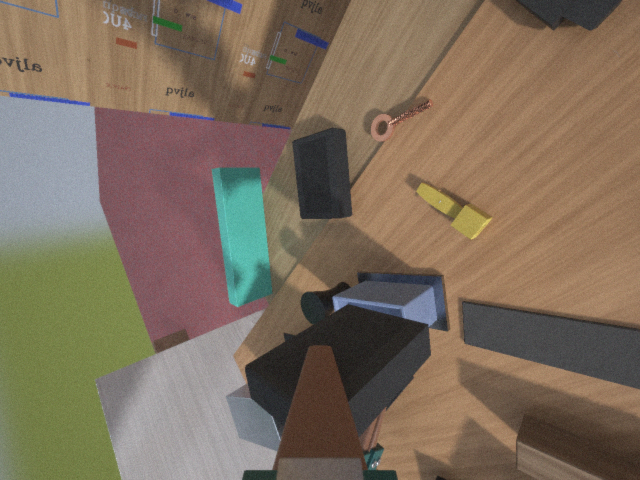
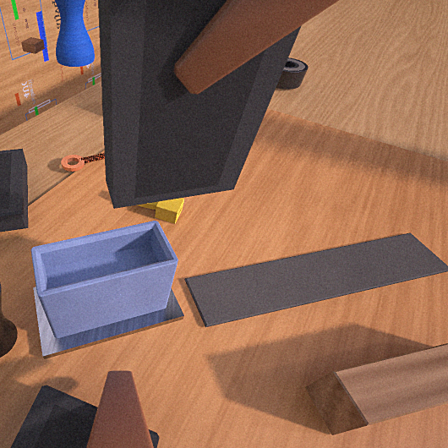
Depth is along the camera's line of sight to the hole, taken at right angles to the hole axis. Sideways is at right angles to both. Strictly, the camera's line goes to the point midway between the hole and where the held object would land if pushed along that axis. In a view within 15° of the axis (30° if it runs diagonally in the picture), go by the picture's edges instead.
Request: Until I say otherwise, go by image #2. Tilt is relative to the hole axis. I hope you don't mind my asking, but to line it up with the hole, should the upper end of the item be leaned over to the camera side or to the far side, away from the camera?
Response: Far side

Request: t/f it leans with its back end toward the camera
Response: true

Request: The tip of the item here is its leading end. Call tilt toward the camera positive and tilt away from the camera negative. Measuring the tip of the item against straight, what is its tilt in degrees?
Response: -3°

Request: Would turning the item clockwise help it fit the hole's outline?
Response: No.

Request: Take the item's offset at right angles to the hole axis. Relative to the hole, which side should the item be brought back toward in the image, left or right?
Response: Left

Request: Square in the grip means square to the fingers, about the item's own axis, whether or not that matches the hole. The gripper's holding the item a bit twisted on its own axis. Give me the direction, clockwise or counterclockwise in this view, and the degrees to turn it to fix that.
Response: Clockwise, 9°

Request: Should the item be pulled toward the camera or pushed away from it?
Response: pulled

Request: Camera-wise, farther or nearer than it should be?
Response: Farther
